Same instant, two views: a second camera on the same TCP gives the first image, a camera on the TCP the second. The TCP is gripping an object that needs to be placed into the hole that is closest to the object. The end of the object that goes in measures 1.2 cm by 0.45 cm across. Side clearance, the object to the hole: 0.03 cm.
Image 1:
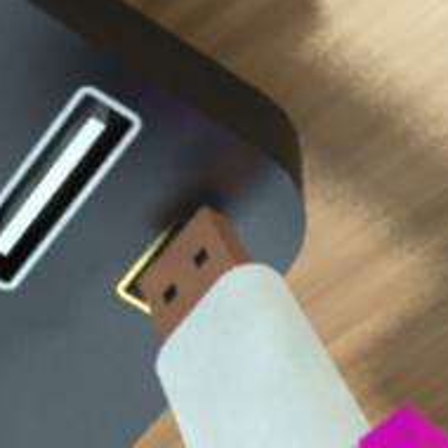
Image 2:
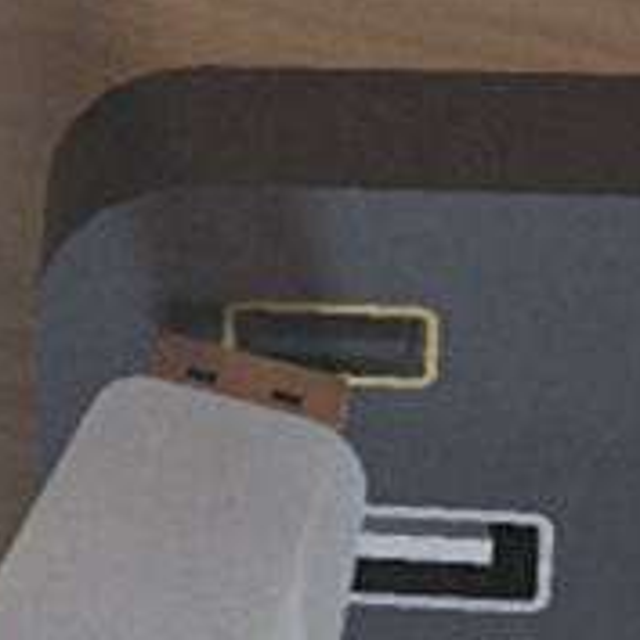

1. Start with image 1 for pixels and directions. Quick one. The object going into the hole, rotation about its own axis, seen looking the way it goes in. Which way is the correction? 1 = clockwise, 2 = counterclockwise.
2
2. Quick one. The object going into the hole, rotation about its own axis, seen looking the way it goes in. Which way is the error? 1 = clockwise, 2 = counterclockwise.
1
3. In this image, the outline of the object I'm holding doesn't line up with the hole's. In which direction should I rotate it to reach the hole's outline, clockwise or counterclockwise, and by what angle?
Counterclockwise, 7°.
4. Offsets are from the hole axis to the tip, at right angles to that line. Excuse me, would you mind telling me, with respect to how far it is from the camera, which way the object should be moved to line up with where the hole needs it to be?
Farther from the camera
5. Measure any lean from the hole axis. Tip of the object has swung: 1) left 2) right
1
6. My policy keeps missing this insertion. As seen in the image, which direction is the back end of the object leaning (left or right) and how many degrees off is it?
Right, 22 degrees
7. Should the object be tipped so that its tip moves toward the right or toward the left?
Its tip should move toward the right.
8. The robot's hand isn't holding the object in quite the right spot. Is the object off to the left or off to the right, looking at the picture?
It's off to the right.
